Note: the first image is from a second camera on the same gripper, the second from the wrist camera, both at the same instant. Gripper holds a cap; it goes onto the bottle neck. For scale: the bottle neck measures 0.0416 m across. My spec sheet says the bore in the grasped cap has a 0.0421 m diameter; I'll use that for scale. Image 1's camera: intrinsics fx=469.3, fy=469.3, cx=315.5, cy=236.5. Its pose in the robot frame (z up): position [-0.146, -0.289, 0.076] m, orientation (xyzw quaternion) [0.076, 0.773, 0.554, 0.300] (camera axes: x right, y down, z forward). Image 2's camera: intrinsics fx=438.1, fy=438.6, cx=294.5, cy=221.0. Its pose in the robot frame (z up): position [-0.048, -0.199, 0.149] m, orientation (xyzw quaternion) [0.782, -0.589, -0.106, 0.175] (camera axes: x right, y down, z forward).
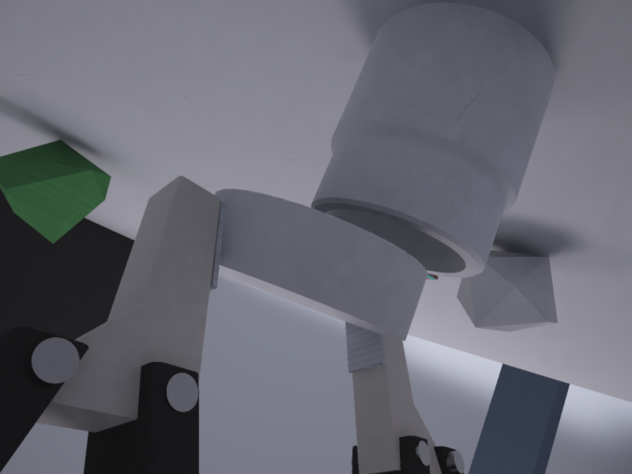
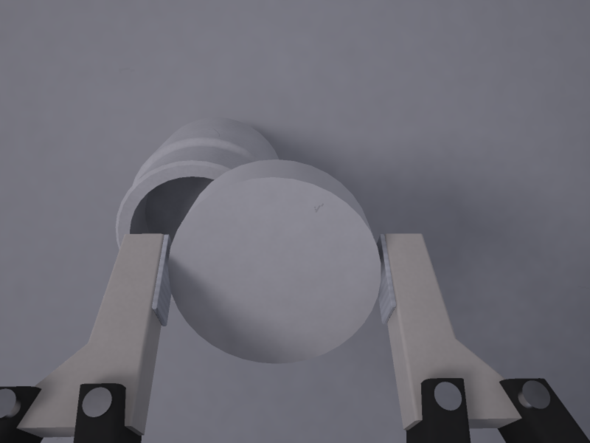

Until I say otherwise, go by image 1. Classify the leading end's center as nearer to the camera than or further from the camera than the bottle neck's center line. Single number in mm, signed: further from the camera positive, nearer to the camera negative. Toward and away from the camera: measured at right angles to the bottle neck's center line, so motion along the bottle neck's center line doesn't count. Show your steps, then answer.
Image 1: leading end at [319, 237], bottle neck at [392, 243]
Image 2: leading end at [277, 250], bottle neck at [198, 240]
Let g be the gap along the axis, d the offset away from image 1's camera, and s the offset to the right in image 1
s ≈ -14.9 mm
In image 1 it looks 4.1 mm out along the axis: 0.97 g + 0.25 d + 0.02 s = 4.1
In image 2 it looks 18.2 mm across the axis (right is positive): -0.92 d - 0.38 s = 18.2
Solving: g = 8.0 mm, d = -13.6 mm
Final answer: -13.6
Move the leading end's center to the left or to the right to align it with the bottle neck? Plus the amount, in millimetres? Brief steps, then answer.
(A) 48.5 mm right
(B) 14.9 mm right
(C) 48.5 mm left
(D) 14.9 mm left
Leading end at [319, 237], bottle neck at [392, 243]
Gap along the axis ≈ 8.1 mm
Pushed straight on, it lands at [334, 202]
Its miss has a component of 68.4 px to the left
Scale that way ≈ 4.59 px/mm
Offset = 68.4 / 4.59 = 14.9 mm
Final answer: B
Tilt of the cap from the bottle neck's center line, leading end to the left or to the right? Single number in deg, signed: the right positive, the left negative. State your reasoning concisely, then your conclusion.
Leading end at [319, 237]
10 mm back along its center line: [301, 283]
If it were straight, that would be at [300, 283]
The difference has a component of 1.3 px to the right
At about 5.02 px/mm, that's 1.3 / 5.02 = 0.3 mm
Its tail end leans asin(0.3 / 10) = 2° that way, so its leading end points to the left
Final answer: -2
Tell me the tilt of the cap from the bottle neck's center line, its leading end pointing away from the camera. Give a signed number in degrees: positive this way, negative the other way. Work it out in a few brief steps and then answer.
If it were straight, the cap would be seen about 78° from end-on
It's seen about 80° from end-on
Its tail end leans 80 - 78 = 2° further from the camera, so its leading end points nearer to the camera
Final answer: -2
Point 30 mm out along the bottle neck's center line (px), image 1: [344, 367]
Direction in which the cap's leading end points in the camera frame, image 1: [0.36, -0.92, 0.17]
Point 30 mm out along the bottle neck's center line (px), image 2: [172, 308]
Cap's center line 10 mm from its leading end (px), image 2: [275, 271]
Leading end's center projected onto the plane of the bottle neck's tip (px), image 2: [277, 236]
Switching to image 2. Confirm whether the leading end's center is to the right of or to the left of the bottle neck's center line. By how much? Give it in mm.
19.5 mm right
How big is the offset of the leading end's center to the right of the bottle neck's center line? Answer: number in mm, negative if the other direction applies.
19.5
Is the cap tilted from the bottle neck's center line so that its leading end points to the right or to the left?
Right
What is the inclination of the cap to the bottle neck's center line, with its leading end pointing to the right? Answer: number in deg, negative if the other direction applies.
2
